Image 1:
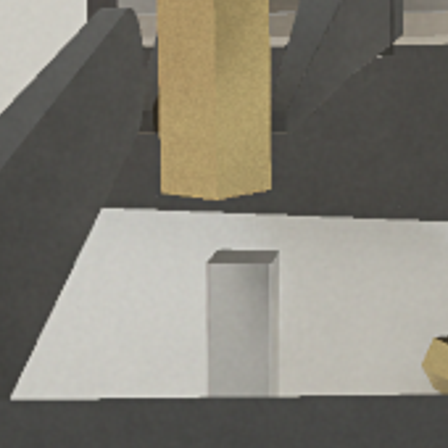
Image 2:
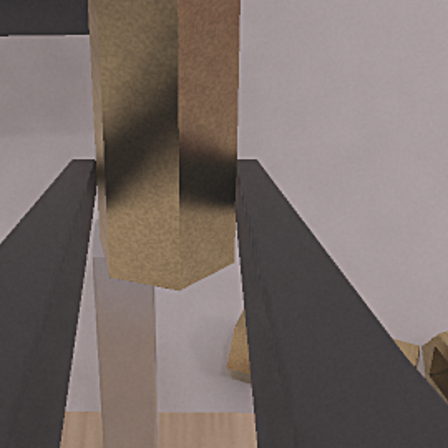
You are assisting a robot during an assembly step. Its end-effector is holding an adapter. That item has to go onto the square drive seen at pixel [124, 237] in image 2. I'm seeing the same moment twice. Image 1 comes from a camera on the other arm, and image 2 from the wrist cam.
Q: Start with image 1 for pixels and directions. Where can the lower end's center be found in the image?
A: [215, 183]

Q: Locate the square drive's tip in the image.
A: [243, 256]

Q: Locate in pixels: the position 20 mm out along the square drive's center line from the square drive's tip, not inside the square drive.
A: [243, 120]

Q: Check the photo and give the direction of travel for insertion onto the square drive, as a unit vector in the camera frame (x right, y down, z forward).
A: [0.00, 1.00, 0.01]

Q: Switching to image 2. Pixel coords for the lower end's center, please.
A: [165, 252]

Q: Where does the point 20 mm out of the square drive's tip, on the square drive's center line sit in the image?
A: [120, 129]

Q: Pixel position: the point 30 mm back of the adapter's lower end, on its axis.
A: [162, 49]

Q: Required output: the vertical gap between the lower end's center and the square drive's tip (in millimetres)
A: 9 mm

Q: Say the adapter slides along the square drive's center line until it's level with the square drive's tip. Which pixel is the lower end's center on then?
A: [166, 299]

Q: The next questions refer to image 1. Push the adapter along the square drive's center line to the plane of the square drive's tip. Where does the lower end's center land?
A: [216, 237]

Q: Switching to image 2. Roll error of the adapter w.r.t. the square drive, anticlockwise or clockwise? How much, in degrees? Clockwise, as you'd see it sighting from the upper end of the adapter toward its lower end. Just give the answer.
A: anticlockwise, 11 degrees

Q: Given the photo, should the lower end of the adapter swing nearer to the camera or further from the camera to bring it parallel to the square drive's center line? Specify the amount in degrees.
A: further, 7 degrees

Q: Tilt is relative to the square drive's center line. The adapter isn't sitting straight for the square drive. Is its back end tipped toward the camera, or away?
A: Away

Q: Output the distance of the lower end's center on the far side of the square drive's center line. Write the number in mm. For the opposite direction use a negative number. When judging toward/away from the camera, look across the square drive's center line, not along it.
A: -14

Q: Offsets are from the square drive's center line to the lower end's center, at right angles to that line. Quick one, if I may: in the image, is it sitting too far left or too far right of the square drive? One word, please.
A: right

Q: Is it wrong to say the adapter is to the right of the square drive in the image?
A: No

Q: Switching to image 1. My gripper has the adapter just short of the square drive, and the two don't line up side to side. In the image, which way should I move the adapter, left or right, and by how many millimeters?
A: Right, 4 mm

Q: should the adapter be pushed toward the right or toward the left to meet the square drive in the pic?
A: toward the right
